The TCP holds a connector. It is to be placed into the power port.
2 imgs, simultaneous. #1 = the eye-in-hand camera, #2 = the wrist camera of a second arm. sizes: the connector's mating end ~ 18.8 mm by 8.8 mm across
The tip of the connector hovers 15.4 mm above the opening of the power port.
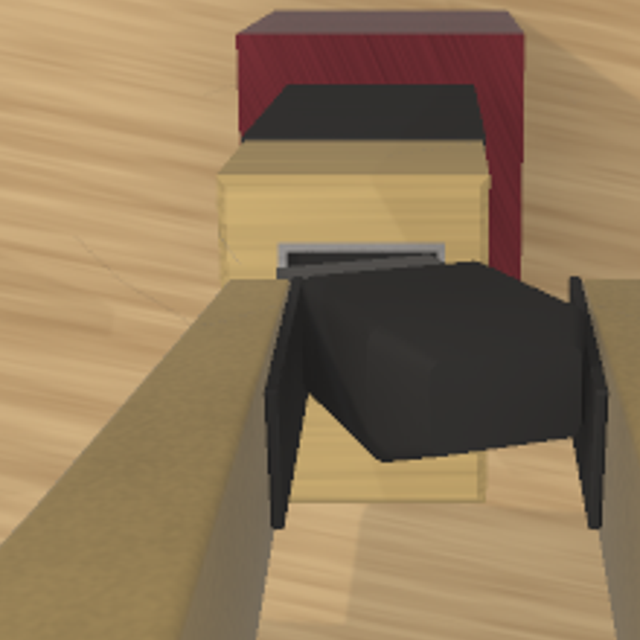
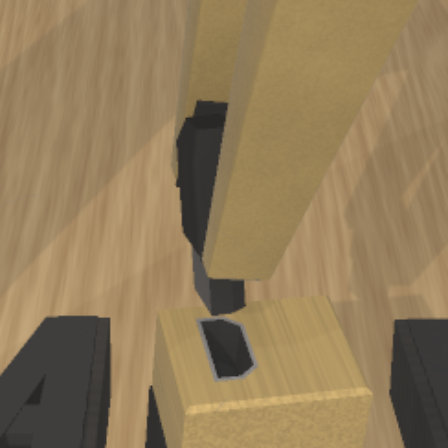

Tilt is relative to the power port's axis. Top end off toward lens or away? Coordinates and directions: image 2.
away
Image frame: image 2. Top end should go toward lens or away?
toward
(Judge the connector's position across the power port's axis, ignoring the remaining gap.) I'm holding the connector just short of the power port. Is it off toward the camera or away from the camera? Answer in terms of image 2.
It's off toward the camera.
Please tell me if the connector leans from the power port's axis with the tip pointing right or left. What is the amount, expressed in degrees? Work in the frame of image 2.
9 degrees right
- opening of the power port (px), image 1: (362, 286)
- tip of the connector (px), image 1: (354, 297)
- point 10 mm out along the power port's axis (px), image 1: (357, 308)
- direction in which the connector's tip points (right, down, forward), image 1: [-0.37, -0.16, 0.92]
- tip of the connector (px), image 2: (220, 299)
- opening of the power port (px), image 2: (227, 347)
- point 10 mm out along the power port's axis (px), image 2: (231, 316)
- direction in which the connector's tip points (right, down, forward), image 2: [0.07, 0.99, 0.14]
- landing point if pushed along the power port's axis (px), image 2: (215, 348)
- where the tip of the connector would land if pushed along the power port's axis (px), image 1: (361, 263)
